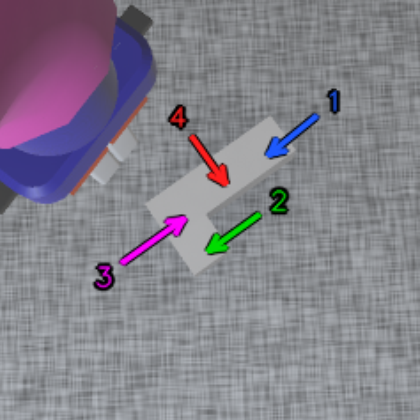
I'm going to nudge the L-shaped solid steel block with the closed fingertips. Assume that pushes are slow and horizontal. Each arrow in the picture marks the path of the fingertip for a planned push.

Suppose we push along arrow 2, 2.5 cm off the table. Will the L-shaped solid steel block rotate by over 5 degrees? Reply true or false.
true
